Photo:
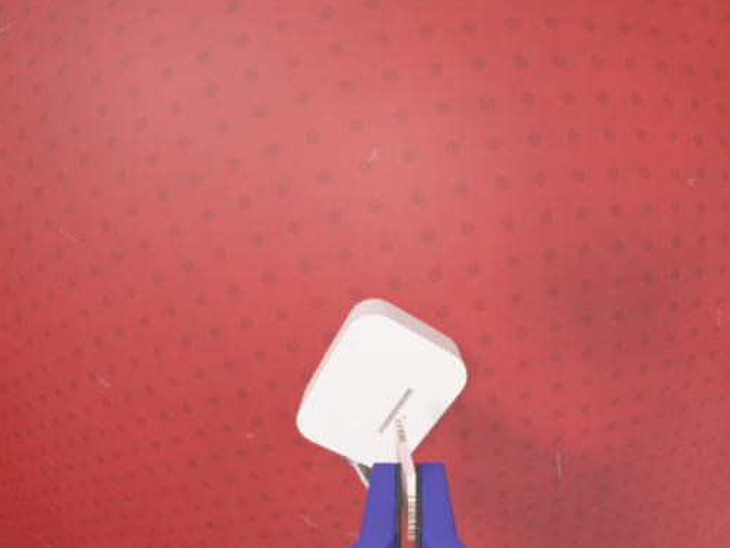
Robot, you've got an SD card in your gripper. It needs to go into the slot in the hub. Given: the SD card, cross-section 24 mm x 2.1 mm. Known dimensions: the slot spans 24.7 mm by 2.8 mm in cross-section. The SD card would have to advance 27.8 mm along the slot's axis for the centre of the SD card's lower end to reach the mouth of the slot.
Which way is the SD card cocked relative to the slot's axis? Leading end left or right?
left

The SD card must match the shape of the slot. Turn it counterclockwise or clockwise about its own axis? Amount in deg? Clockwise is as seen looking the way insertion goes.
clockwise, 32.8°

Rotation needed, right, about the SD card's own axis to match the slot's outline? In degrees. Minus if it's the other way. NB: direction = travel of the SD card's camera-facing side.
32.8

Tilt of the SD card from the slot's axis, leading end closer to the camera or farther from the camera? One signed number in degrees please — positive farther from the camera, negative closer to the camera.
6.3

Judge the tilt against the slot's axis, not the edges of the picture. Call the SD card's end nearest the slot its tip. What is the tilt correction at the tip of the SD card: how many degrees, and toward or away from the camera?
6.3° toward the camera

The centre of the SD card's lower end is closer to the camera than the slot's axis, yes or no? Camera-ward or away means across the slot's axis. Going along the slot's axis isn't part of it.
yes

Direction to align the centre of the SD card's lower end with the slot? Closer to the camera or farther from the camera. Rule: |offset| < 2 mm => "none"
farther

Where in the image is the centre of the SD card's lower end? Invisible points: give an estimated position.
[398, 449]

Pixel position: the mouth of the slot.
[394, 411]

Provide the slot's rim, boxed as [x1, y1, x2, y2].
[376, 387, 414, 434]

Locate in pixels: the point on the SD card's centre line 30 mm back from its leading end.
[411, 506]

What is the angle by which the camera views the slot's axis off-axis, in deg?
33.7°

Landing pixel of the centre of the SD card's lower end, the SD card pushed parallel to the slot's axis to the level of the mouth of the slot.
[396, 405]

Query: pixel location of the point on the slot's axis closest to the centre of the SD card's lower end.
[397, 456]
